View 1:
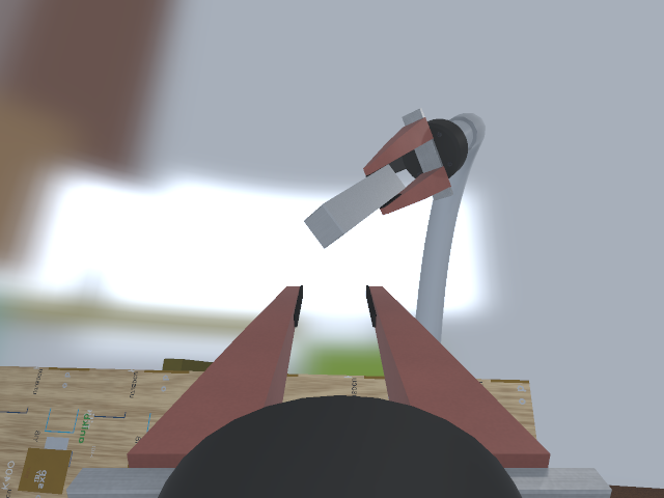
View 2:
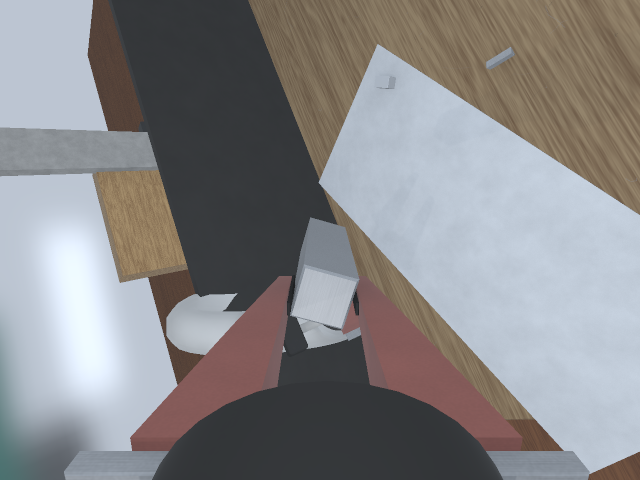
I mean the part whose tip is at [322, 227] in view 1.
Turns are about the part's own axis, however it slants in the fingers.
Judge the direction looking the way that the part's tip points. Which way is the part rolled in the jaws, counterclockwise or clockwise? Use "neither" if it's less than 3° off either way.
clockwise
